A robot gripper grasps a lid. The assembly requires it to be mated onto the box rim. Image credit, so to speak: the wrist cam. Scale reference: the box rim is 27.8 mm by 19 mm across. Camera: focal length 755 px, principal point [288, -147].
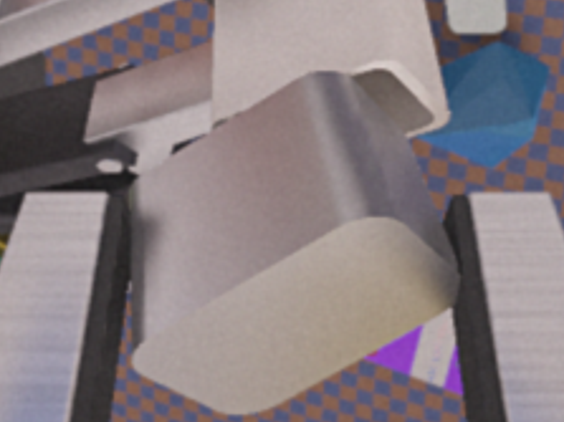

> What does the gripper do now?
Tilt the lid's rear end 9° left and 10° away from the camera, pivoting on its leading end. Move the lid 7.9 mm right and 0.8 mm toward the camera. Then guide it straight on.
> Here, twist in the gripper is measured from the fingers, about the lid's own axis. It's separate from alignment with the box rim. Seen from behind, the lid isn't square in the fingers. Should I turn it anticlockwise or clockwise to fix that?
clockwise
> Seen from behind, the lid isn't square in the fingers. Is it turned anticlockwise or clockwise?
anticlockwise
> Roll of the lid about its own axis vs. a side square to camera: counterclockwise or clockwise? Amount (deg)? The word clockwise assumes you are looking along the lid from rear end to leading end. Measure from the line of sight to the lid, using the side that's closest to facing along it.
Counterclockwise, 26°
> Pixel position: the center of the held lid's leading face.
[272, 168]
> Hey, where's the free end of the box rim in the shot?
[330, 123]
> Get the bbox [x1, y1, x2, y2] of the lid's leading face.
[111, 54, 420, 264]
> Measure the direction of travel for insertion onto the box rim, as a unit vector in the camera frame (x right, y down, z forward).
[-0.05, -0.66, 0.75]
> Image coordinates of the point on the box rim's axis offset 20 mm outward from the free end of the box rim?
[346, 289]
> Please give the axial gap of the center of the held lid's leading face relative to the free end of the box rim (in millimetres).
5.2 mm
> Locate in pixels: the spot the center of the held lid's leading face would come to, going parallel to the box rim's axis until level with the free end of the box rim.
[270, 130]
